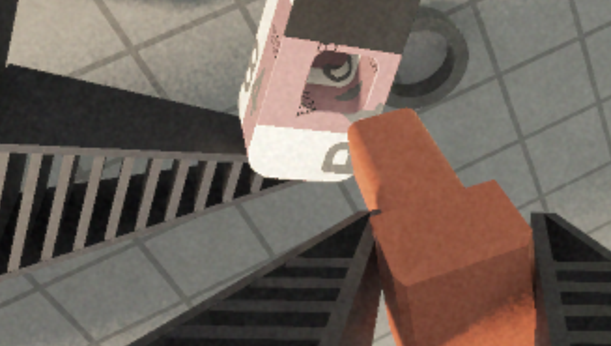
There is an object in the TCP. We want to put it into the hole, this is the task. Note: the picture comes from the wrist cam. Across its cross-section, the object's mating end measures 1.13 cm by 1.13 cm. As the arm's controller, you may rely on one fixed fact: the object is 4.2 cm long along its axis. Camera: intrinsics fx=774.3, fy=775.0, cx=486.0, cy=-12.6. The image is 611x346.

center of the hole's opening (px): (340, 83)
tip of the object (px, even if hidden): (385, 144)
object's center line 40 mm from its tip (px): (469, 305)
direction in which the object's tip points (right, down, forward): [-0.35, -0.27, 0.90]
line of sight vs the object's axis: 30°
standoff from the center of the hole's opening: 22.8 mm
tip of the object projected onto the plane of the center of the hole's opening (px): (352, 73)
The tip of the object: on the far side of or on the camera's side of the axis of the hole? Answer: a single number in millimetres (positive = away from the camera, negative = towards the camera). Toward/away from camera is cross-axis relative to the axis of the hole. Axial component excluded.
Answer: -0.8
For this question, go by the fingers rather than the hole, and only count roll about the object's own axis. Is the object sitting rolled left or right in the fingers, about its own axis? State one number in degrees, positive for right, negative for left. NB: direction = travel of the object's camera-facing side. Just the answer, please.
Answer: -8
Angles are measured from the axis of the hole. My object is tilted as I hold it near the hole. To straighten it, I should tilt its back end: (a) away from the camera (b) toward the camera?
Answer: a
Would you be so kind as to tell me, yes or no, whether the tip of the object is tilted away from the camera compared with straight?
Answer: Yes
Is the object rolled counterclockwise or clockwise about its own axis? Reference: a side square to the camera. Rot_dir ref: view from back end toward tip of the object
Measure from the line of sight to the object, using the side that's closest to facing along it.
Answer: clockwise
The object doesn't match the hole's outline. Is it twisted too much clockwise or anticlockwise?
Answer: anticlockwise
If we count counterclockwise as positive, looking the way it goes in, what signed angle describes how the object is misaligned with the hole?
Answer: 25°
